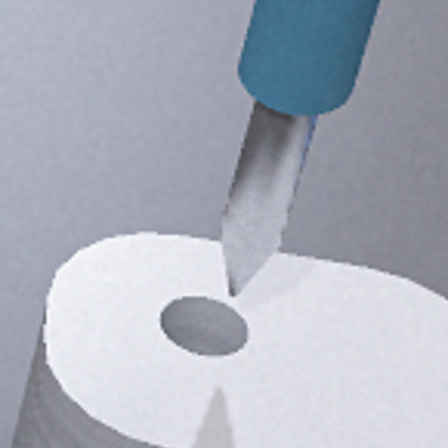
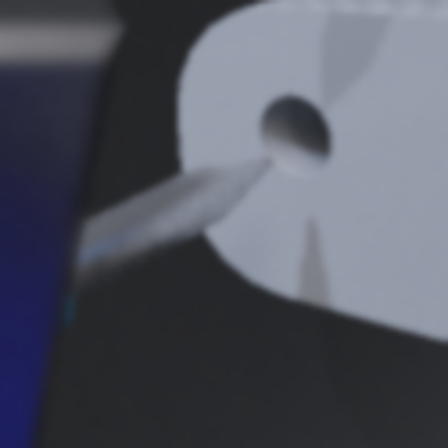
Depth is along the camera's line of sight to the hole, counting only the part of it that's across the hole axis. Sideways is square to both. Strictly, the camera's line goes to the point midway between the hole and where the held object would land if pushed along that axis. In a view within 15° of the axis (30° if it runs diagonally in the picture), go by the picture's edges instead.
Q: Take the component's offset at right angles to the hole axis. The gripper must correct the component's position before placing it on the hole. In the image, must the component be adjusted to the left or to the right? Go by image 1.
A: To the left
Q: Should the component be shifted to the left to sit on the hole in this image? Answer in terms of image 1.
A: Yes
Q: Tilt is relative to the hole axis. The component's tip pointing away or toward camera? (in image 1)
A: away
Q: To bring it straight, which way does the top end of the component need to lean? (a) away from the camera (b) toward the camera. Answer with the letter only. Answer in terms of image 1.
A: a
